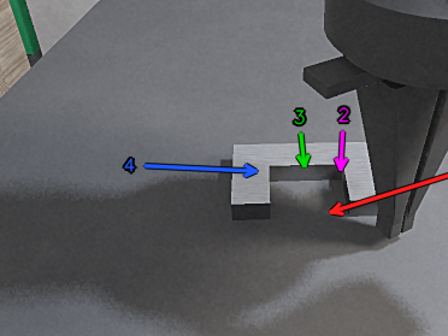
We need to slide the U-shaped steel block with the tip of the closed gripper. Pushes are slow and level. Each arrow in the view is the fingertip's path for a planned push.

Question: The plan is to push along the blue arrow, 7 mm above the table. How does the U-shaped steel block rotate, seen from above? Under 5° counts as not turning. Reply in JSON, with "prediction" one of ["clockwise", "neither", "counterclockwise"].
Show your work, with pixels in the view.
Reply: The push goes from (145, 165) to (255, 171).
In the view, it goes mostly right.
The center of mass is at (306, 173).
The push's line passes through the center of mass.
Pushing right, through the center of mass, slides it with almost no turn.
Answer: {"prediction": "neither"}
